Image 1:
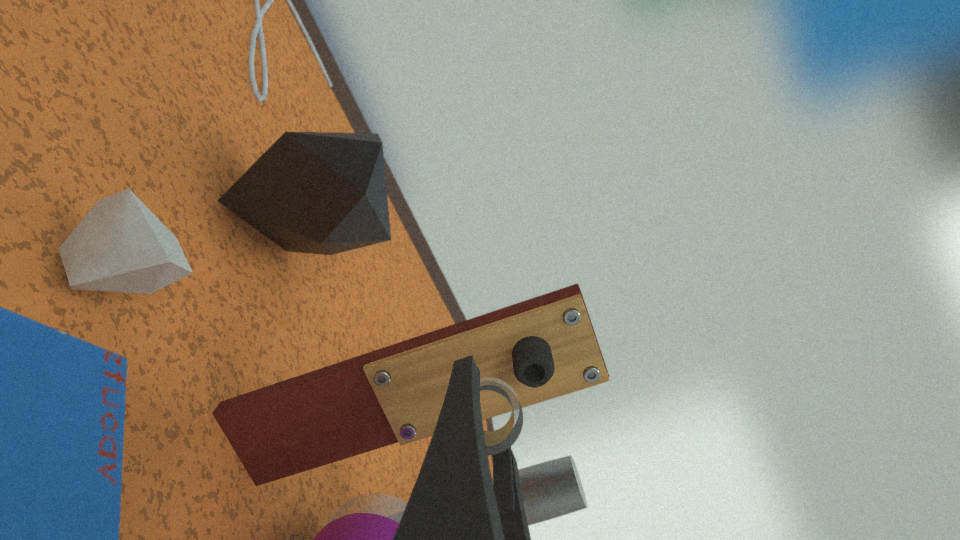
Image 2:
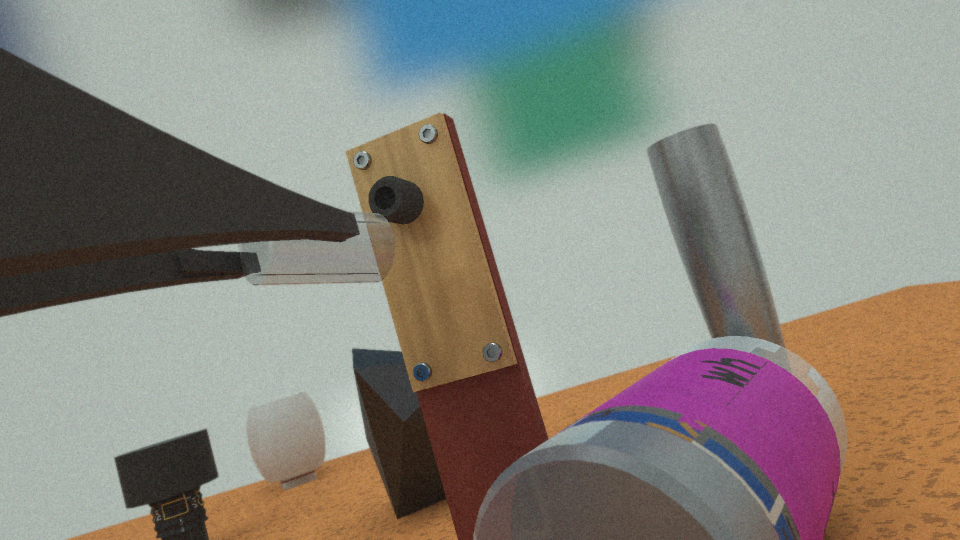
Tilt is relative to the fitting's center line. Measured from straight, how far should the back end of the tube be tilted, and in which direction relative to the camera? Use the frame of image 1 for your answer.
28.7°, away from the camera

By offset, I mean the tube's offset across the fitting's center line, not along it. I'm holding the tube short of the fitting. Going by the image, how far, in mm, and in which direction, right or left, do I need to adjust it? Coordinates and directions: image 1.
16 mm, right

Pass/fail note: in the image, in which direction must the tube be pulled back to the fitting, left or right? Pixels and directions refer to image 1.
Right

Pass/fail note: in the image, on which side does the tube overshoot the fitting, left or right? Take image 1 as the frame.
Left

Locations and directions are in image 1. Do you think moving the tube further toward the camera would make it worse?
No

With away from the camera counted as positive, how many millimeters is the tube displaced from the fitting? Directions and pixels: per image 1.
3 mm

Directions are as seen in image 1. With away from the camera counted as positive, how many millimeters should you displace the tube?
-3 mm
